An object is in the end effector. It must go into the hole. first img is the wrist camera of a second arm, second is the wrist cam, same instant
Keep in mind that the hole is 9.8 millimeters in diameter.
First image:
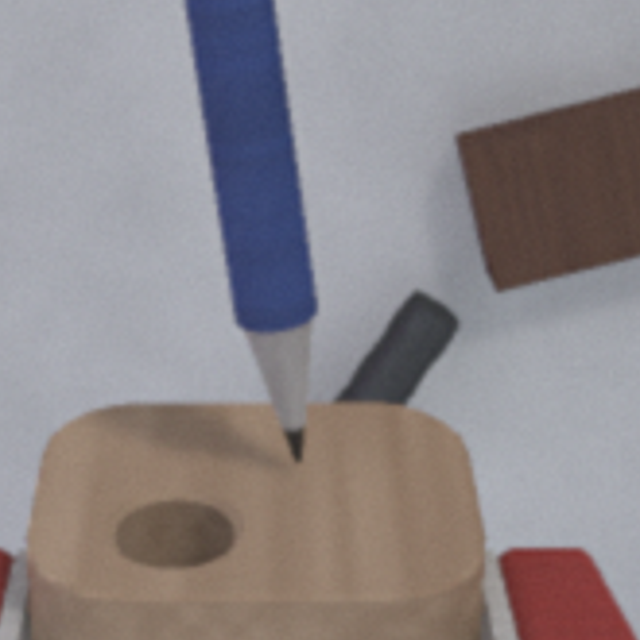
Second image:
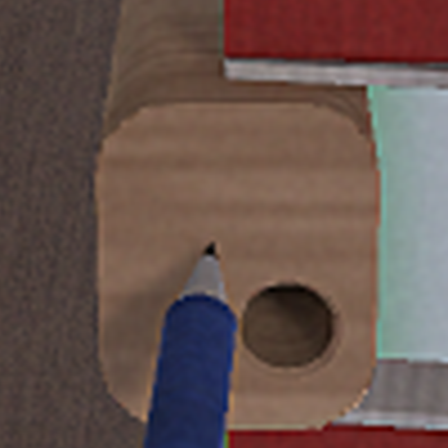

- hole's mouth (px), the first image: (174, 526)
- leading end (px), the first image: (298, 459)
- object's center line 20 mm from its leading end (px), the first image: (266, 244)
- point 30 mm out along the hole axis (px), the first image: (168, 191)
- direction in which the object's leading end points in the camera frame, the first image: [0.14, 0.94, 0.30]
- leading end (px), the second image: (211, 245)
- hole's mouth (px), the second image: (287, 330)
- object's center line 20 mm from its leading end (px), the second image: (194, 363)
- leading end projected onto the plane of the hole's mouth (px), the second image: (211, 240)
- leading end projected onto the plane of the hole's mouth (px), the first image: (298, 473)
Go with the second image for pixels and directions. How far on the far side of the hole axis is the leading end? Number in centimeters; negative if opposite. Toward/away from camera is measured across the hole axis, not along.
-1.0
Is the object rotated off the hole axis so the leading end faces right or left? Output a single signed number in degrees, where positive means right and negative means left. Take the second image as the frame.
3.7
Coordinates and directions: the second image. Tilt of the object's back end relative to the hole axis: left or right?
left
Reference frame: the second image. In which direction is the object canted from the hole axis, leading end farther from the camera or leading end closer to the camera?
closer
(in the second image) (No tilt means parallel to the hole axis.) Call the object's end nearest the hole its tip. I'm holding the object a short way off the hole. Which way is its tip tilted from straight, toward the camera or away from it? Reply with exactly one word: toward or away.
toward
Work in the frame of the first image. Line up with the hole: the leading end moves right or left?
left
